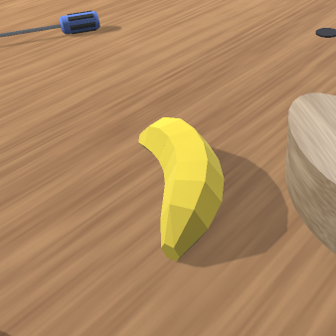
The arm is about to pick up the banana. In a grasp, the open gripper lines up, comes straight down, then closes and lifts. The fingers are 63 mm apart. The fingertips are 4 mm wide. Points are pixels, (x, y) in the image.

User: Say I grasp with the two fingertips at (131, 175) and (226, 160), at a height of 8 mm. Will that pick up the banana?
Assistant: Yes.
